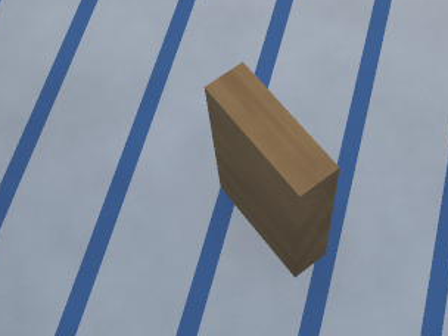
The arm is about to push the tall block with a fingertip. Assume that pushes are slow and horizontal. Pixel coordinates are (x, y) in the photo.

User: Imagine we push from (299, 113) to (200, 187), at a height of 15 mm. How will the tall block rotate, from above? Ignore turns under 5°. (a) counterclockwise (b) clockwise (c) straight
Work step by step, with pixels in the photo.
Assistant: In the photo, it goes mostly left.
The center of mass is at (271, 179). Projected to the push's height, it's at (271, 206).
The push's line passes above the center of mass.
Pushing left, above the center of mass, turns it counterclockwise.
Answer: a
